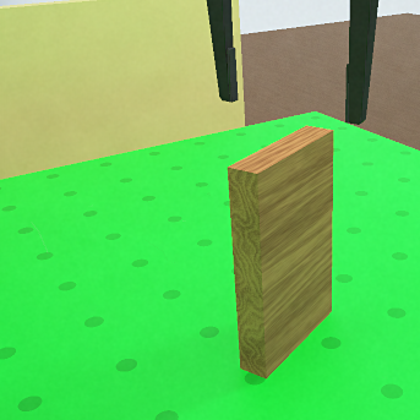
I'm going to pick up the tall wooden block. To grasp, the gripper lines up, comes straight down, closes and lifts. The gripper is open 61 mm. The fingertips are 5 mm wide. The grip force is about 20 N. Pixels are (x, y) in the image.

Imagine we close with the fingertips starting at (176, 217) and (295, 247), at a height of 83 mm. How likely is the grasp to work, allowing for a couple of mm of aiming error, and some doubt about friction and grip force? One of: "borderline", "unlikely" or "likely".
unlikely
